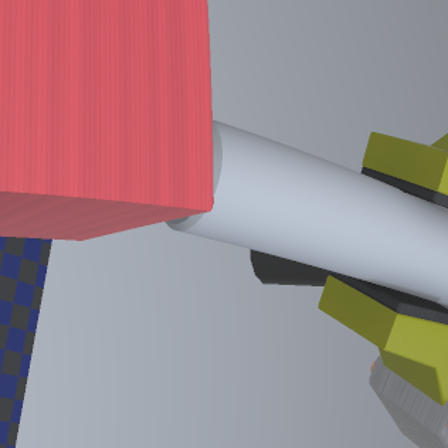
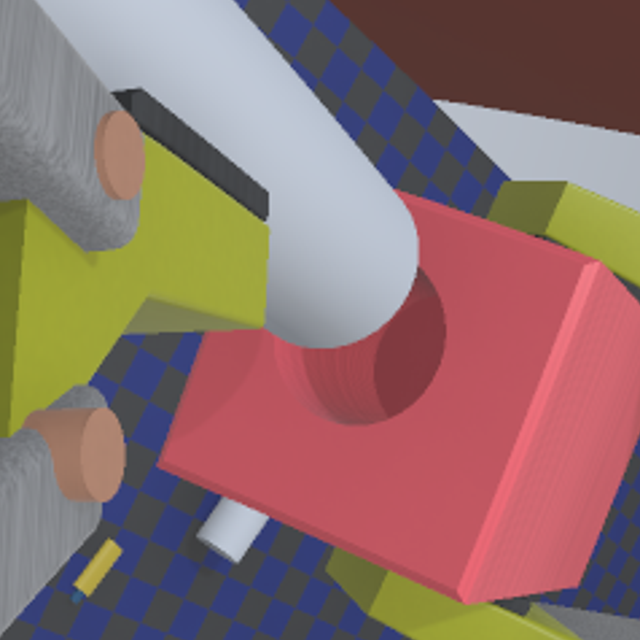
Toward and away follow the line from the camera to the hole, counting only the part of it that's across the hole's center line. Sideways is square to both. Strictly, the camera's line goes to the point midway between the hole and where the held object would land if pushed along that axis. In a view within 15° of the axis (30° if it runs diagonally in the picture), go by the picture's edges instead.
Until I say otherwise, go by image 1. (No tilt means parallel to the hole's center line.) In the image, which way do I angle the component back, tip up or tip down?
Tip down
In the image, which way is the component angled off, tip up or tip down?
Tip up
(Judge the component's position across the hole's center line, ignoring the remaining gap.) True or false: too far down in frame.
True
